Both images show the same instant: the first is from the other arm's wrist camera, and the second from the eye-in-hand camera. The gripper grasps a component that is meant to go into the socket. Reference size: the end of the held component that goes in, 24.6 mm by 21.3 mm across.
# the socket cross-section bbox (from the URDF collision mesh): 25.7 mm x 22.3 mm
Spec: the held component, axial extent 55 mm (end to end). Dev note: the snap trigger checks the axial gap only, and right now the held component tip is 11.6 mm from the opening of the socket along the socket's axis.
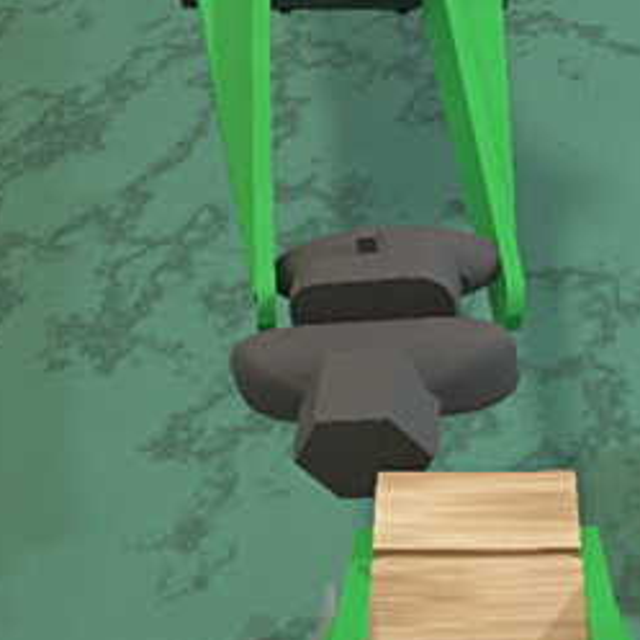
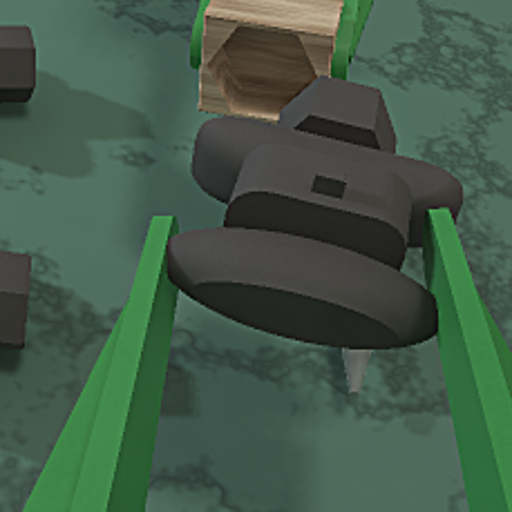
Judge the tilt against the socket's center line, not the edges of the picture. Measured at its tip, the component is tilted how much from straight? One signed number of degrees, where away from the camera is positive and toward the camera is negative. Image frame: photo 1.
-3°
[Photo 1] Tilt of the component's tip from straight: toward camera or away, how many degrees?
Toward, 3°
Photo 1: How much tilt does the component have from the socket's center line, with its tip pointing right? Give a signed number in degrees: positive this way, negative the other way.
-1
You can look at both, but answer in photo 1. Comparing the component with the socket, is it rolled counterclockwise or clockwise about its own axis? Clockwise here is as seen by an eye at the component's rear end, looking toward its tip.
Clockwise
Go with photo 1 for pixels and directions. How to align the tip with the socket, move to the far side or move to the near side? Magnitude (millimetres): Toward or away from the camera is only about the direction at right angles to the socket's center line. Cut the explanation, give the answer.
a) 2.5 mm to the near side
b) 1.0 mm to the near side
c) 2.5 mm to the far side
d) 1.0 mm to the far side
a
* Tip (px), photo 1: (363, 461)
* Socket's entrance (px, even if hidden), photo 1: (476, 517)
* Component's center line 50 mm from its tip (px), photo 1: (385, 264)
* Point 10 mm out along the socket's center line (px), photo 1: (476, 464)
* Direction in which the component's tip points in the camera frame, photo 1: [-0.02, 0.66, -0.75]
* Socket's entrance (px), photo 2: (263, 74)
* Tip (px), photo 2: (339, 121)
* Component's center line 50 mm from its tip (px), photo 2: (300, 294)
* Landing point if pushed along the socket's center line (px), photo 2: (345, 93)
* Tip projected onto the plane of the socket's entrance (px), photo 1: (358, 521)
